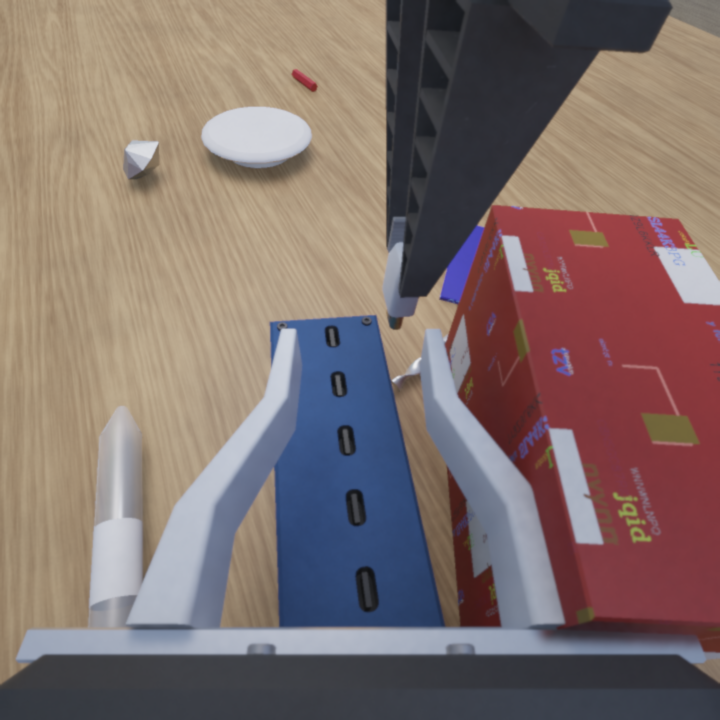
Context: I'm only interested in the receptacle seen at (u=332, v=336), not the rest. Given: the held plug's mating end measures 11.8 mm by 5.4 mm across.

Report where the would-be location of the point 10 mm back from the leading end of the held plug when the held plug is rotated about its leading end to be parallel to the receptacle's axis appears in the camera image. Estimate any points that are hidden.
(396, 303)
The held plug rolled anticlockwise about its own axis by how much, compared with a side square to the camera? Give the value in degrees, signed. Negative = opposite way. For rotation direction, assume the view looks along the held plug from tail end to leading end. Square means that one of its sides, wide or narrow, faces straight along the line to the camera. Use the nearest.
+20
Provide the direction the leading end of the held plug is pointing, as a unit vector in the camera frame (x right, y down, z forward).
[-0.10, 0.59, 0.80]
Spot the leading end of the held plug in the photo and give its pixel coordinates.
(393, 319)
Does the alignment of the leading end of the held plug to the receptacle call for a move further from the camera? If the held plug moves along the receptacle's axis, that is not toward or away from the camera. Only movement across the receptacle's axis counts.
no
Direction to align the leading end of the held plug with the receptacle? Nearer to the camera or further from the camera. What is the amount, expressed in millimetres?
nearer, 6.7 mm
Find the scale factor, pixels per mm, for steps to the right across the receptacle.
2.3
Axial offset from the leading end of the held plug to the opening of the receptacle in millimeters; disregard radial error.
6.7 mm
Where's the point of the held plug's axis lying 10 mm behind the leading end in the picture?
(397, 303)
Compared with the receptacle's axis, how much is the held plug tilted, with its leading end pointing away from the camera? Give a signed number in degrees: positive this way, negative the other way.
0
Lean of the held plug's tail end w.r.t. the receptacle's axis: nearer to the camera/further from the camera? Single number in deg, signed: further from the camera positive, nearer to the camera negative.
0
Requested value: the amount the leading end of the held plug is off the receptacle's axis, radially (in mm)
26.3 mm
